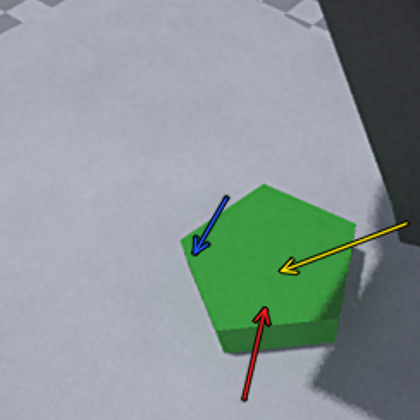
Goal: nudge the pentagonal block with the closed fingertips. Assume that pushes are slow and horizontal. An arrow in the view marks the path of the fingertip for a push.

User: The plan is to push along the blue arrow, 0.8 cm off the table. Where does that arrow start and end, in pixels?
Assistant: From (226, 197) to (194, 252)

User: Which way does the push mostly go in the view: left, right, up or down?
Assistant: down

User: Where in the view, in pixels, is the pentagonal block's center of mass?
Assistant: (272, 269)

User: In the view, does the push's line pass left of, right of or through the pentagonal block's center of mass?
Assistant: Left of it

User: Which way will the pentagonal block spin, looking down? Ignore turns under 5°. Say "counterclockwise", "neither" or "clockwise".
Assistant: counterclockwise
